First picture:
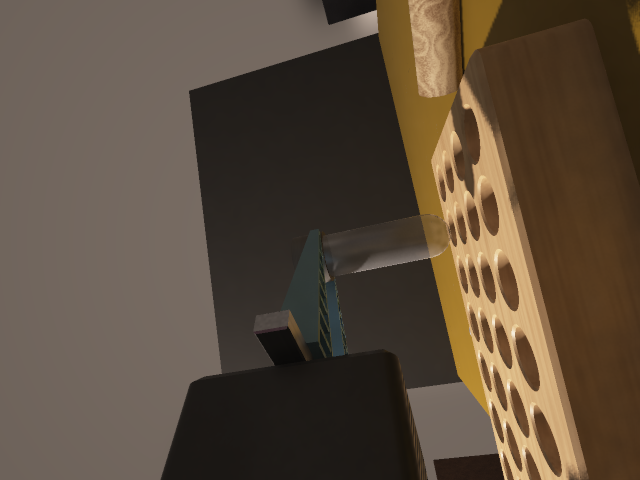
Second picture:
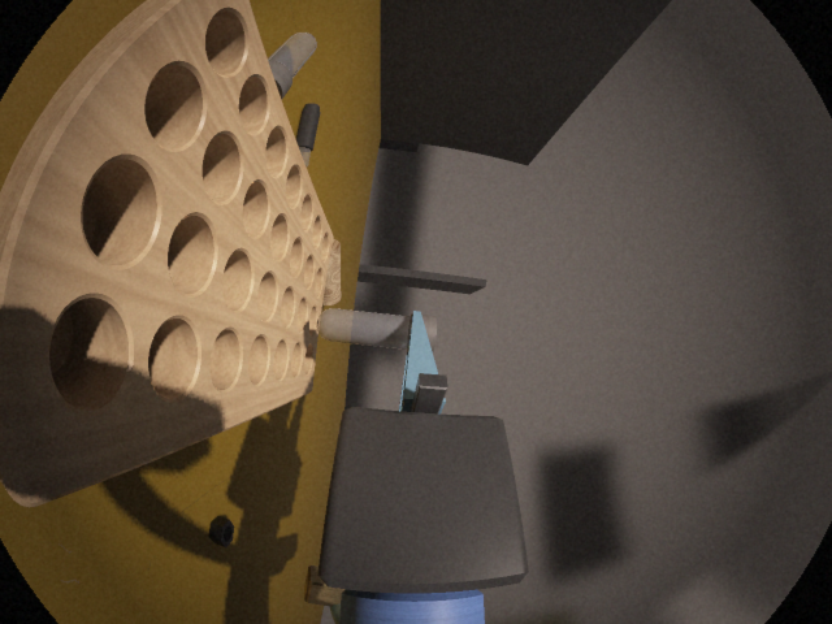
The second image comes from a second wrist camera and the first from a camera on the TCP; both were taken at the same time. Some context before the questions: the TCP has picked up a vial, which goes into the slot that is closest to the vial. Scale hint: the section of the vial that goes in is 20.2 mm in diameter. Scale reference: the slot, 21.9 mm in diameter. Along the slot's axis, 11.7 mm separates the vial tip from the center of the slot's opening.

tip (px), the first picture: (449, 231)
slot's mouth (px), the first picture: (471, 215)
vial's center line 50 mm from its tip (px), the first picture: (342, 253)
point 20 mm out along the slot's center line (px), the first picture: (427, 225)
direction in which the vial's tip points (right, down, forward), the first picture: [0.96, -0.21, -0.17]
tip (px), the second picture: (317, 323)
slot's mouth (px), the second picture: (302, 315)
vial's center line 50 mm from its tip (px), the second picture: (397, 331)
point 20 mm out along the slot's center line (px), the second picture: (332, 318)
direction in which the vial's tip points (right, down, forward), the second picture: [-0.99, -0.11, -0.07]
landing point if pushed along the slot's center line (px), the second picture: (299, 321)
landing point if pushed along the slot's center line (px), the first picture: (476, 225)
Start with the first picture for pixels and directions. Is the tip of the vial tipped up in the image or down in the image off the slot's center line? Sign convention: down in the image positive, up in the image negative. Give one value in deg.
0.0
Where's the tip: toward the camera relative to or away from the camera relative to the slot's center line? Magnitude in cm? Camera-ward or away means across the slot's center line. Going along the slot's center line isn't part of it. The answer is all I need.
toward, 0.49 cm
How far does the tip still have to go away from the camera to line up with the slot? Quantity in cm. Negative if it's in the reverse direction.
0.49
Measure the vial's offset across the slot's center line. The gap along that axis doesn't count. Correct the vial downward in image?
No
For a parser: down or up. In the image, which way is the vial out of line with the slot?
down
